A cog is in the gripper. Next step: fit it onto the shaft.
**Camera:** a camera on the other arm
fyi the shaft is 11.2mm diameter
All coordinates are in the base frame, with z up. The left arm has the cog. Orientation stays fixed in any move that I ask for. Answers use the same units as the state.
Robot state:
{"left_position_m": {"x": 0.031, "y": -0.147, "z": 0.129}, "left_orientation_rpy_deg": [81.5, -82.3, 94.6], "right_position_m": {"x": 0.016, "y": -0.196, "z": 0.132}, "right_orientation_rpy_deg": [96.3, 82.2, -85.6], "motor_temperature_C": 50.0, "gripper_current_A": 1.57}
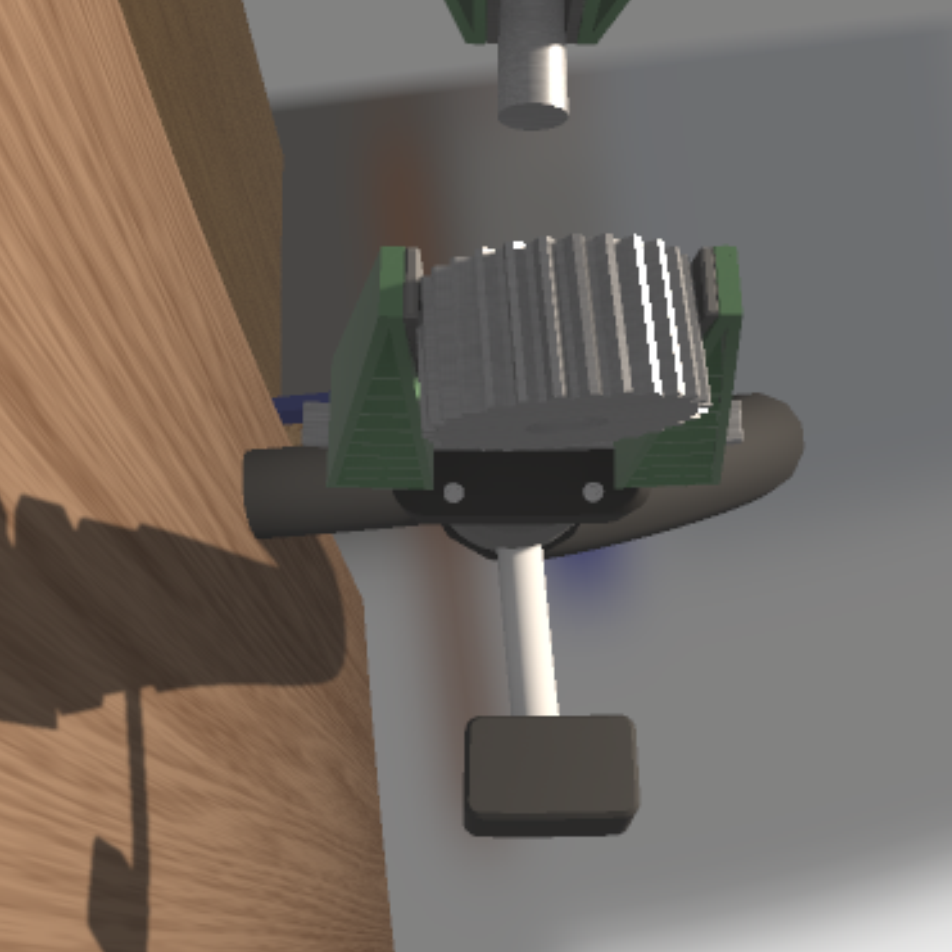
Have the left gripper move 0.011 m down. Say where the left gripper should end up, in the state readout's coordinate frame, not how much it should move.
{"x": 0.031, "y": -0.147, "z": 0.118}
